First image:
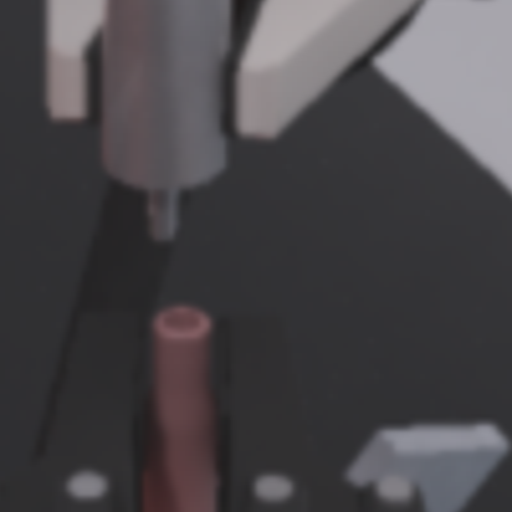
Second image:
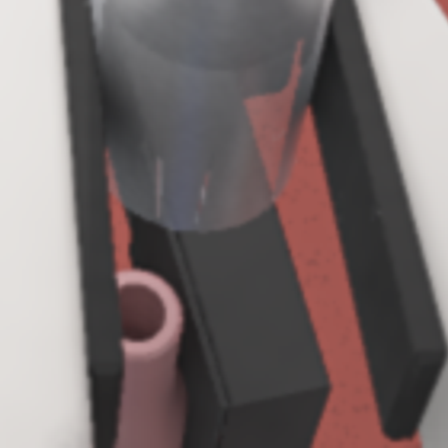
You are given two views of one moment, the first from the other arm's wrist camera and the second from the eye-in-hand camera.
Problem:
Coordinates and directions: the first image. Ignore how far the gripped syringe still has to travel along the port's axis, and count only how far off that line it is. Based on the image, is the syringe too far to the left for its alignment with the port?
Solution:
Yes

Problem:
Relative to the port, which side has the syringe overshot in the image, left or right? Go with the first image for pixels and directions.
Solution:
Left

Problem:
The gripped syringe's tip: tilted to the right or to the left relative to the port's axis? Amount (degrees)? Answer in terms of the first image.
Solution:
0 degrees

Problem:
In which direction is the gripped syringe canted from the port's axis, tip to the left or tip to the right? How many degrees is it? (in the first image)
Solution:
0 degrees

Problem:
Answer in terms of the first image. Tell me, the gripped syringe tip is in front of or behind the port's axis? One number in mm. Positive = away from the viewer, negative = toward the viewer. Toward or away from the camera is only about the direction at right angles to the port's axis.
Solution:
-0.4

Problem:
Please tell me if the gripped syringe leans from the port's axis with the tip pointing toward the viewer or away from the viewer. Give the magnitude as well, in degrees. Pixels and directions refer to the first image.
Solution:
0 degrees

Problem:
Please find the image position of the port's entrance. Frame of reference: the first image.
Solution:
(182, 321)

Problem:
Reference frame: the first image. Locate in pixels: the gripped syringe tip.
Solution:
(162, 234)

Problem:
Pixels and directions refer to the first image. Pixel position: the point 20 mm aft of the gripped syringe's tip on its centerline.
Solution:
(163, 102)

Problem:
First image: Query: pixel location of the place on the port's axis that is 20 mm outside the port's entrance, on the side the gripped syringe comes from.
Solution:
(184, 199)

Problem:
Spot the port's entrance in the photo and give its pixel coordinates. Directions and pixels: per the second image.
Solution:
(135, 312)

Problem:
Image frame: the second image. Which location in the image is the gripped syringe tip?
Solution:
(178, 211)

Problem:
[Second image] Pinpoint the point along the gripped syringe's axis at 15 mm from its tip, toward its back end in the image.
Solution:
(193, 103)

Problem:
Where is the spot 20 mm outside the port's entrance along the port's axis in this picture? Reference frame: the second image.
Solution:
(149, 187)

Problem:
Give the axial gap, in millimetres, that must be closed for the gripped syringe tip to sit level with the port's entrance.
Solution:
14.8 mm

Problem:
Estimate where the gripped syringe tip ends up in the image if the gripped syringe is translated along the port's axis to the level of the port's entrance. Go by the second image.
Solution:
(166, 300)

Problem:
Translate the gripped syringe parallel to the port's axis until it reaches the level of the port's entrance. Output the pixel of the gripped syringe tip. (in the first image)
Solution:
(162, 322)

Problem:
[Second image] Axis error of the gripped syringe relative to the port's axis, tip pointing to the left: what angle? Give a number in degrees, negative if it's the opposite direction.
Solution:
0
